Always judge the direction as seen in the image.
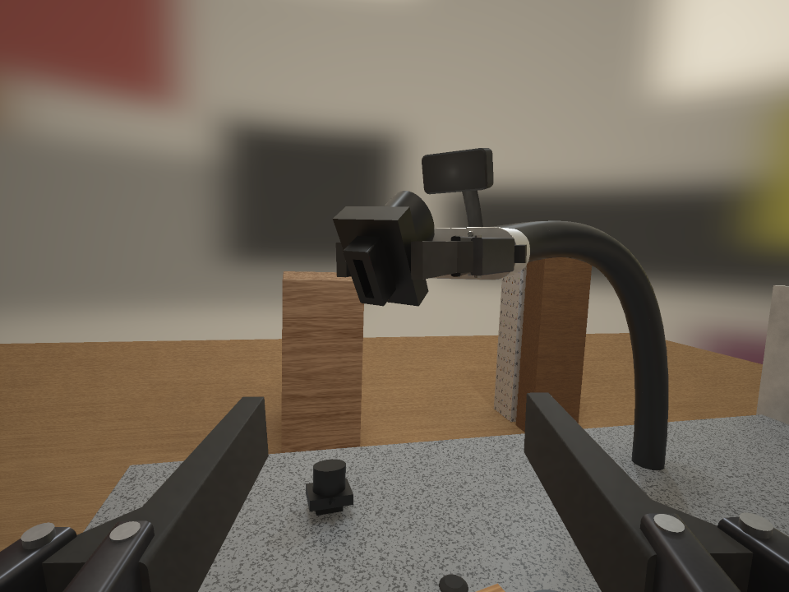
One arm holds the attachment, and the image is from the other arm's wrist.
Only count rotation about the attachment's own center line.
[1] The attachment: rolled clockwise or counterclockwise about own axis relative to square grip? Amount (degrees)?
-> clockwise, 1°
